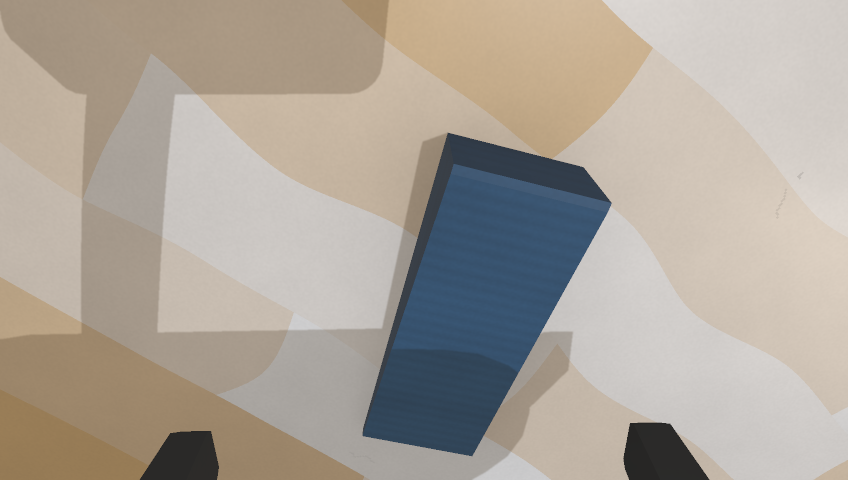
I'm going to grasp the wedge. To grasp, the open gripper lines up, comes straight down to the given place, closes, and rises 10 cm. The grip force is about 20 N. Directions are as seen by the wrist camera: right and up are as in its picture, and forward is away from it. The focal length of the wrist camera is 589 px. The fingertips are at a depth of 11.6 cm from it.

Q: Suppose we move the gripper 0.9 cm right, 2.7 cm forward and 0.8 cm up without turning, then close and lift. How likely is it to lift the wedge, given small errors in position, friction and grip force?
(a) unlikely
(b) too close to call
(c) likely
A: b

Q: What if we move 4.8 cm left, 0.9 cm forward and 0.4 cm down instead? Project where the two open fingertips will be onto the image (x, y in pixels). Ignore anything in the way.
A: (2, 454) and (386, 446)

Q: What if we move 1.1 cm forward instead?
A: (233, 430) and (608, 423)

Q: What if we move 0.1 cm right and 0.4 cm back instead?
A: (211, 456) and (637, 448)

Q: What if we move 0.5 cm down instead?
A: (215, 476) and (626, 468)
